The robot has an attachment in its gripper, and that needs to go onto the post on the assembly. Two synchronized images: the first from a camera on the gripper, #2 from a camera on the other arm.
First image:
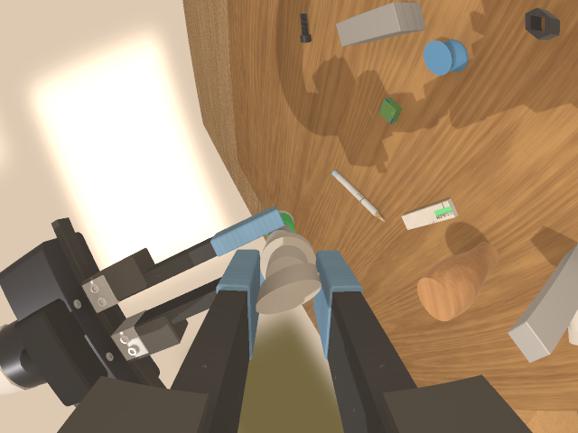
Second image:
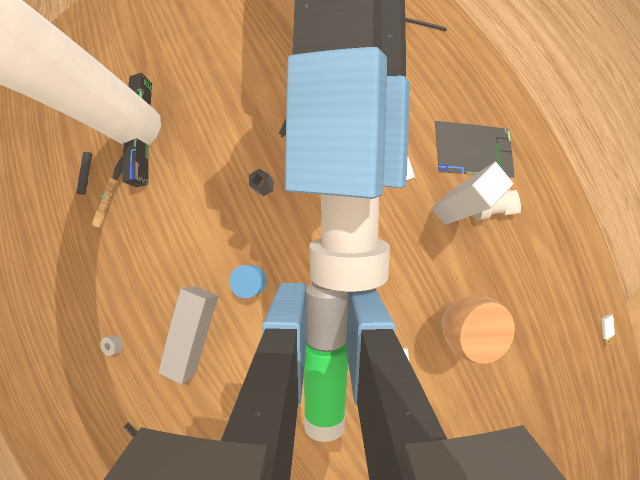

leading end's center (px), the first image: (288, 258)
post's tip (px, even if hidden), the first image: (280, 244)
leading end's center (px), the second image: (349, 276)
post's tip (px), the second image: (327, 283)
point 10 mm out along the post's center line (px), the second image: (327, 253)
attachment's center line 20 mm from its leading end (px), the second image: (350, 214)
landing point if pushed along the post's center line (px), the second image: (348, 282)
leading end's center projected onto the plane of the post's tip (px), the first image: (288, 256)
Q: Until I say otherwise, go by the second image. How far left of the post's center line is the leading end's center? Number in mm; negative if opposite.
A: -6.9
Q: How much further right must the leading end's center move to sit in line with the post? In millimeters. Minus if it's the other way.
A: -6.9
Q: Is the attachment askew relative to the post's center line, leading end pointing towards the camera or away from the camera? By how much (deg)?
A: 0 degrees
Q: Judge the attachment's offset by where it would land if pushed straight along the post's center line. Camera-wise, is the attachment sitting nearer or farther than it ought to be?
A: farther
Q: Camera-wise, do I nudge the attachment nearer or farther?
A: nearer
